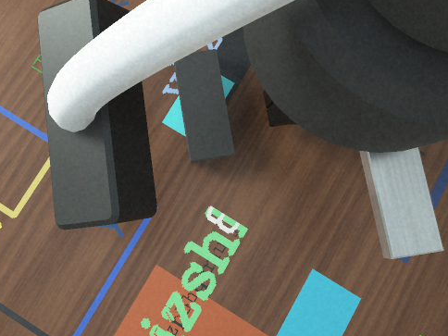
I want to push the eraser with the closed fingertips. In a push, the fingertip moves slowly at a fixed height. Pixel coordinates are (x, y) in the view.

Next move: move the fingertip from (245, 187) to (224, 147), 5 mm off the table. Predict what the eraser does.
It slides along with almost no turn.
